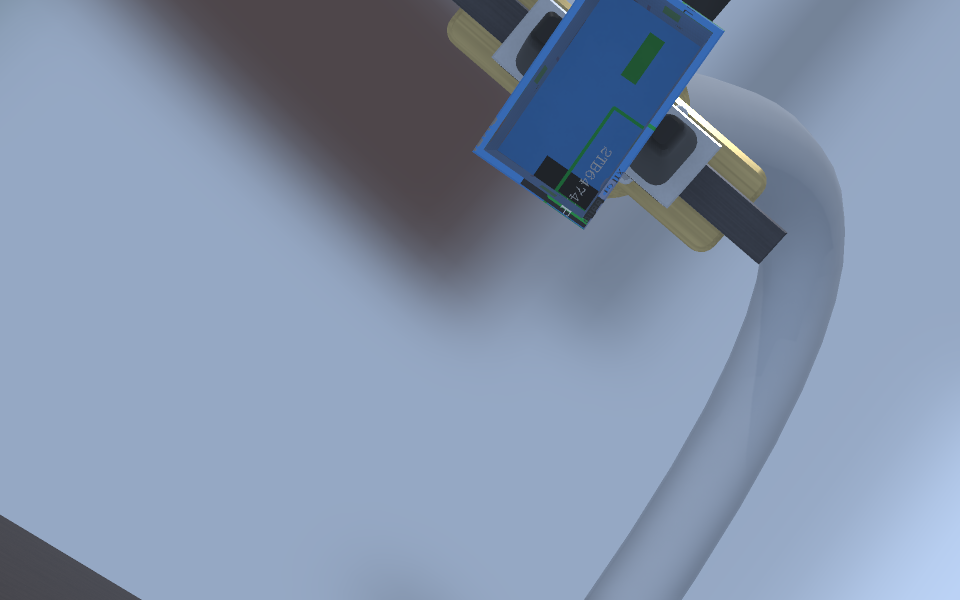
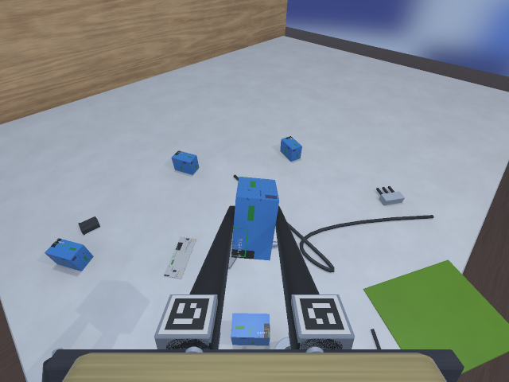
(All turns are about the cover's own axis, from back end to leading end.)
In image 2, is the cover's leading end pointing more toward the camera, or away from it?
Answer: Away
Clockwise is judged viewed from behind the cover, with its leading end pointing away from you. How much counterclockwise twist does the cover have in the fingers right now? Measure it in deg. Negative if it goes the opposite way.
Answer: -6
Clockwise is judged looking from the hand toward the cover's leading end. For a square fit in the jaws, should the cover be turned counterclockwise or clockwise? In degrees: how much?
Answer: 6 degrees counterclockwise
